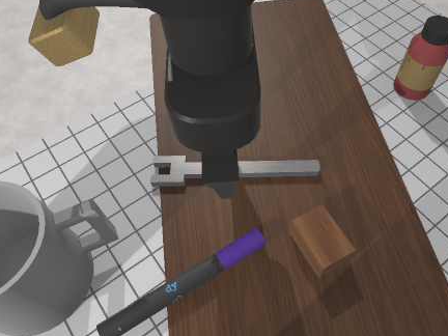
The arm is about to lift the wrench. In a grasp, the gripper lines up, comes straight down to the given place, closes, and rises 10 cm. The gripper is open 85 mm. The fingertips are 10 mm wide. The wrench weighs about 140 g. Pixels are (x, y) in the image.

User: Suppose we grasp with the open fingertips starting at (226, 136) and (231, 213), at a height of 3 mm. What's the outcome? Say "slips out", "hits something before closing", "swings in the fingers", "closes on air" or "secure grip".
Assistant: secure grip
